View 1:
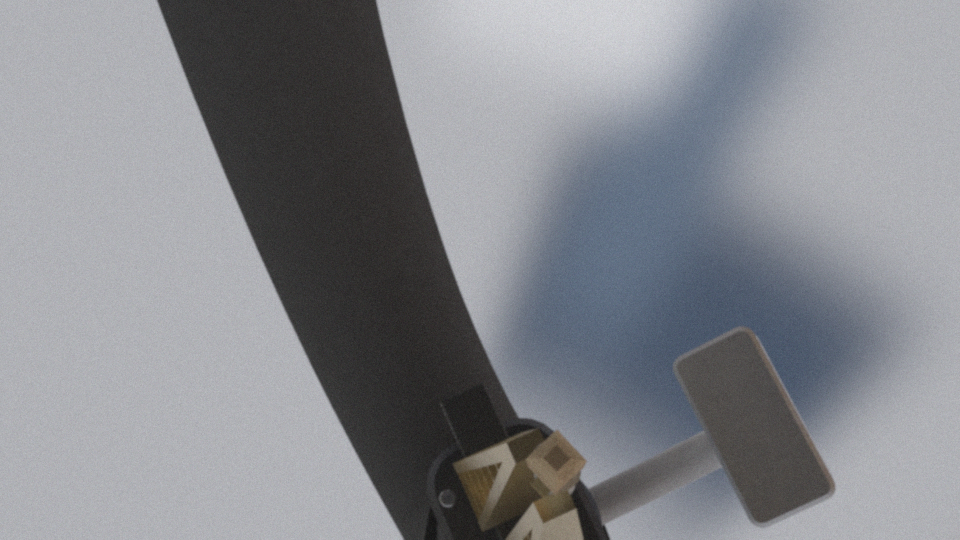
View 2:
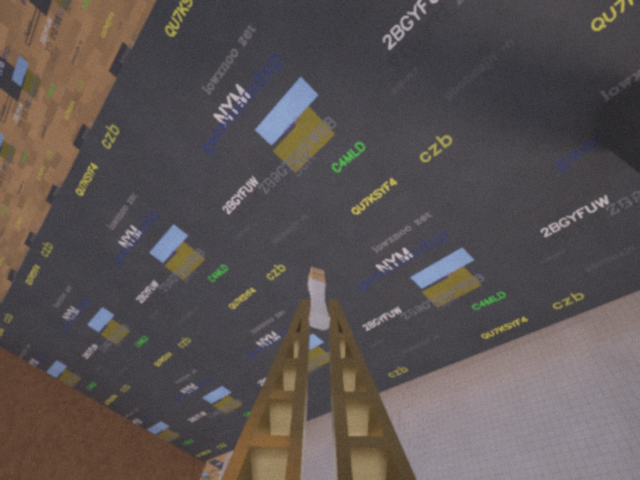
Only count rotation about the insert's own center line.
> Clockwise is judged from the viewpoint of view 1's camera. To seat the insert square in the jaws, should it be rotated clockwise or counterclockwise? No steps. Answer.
Clockwise
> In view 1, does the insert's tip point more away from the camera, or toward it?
Toward
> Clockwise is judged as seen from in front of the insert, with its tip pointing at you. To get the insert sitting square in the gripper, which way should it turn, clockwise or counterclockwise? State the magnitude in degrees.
Clockwise, 19°
